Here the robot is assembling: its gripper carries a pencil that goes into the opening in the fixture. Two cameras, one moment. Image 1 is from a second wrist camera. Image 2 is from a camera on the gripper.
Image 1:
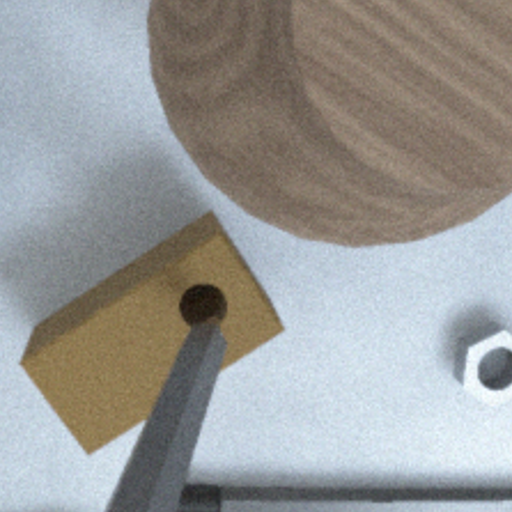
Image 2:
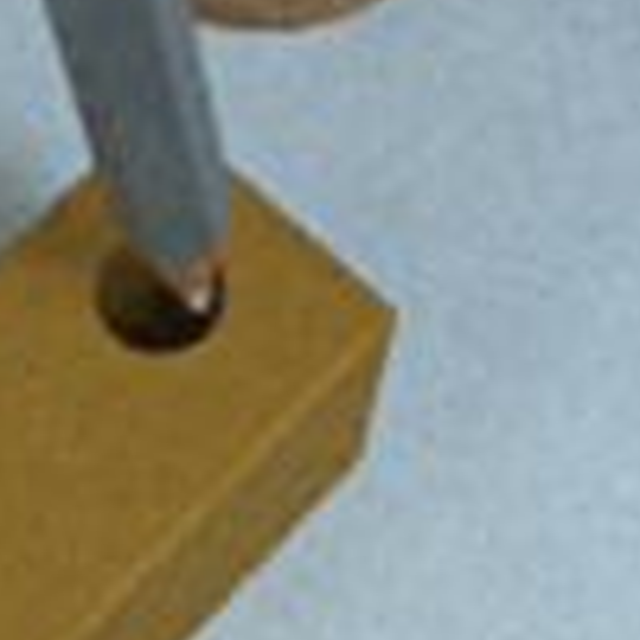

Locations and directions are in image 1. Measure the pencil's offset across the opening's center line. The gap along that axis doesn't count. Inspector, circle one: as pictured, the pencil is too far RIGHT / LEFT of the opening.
Right

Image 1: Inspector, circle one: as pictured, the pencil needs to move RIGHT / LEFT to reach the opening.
Left

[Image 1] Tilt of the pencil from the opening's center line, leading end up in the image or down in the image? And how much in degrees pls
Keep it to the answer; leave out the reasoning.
1 degree up

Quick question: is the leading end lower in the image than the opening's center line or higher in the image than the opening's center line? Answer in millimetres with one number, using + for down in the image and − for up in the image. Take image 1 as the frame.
+2.4

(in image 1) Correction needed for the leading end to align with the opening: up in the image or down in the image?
Up
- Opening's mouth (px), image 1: (203, 306)
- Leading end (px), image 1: (215, 317)
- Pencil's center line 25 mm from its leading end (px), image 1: (202, 351)
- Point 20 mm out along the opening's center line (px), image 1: (208, 330)
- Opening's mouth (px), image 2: (160, 292)
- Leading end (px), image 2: (198, 303)
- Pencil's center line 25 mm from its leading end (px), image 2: (166, 186)
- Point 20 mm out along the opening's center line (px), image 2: (175, 185)
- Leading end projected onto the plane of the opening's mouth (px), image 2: (197, 310)
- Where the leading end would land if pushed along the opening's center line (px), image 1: (214, 316)
